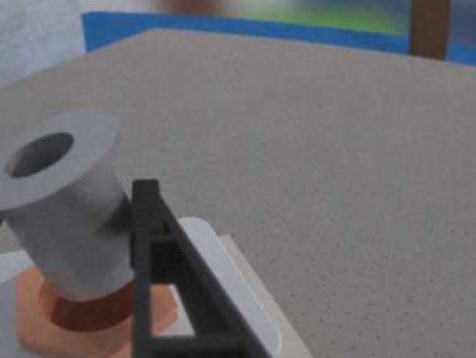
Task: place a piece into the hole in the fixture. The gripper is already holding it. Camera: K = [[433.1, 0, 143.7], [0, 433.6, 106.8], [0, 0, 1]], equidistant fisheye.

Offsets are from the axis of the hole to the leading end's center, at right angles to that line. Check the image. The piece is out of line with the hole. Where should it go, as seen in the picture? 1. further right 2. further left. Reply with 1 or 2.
2
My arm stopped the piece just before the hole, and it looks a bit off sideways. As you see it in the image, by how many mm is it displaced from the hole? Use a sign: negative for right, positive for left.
-3.2 mm
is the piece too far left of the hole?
no
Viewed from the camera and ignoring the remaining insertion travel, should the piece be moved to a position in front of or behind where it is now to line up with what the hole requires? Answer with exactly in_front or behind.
in_front
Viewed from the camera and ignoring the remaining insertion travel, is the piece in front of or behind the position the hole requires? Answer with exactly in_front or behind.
behind
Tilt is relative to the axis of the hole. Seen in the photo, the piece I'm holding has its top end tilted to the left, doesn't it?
Yes
